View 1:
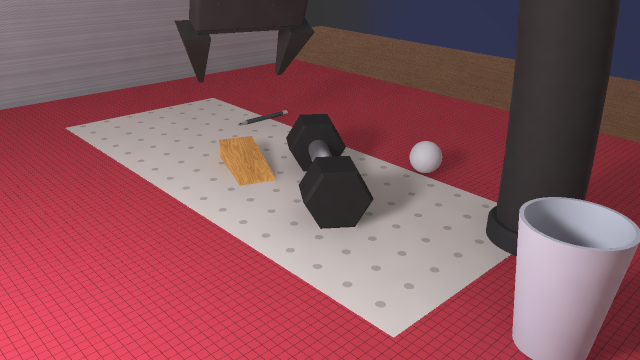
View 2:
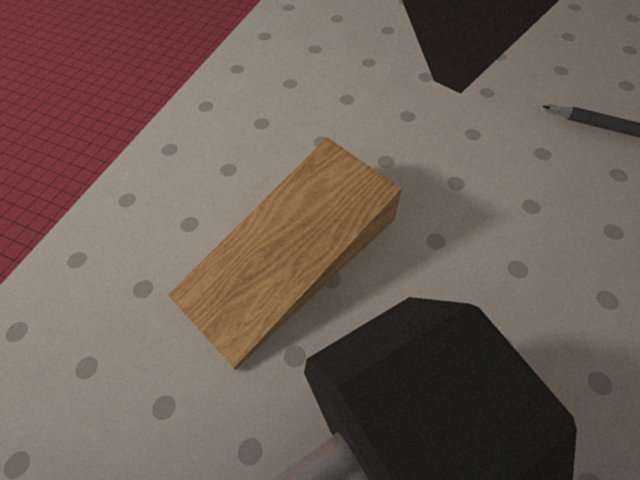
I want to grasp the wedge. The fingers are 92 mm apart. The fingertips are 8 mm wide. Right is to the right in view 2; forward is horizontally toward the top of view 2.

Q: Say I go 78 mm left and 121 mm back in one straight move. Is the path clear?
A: Yes
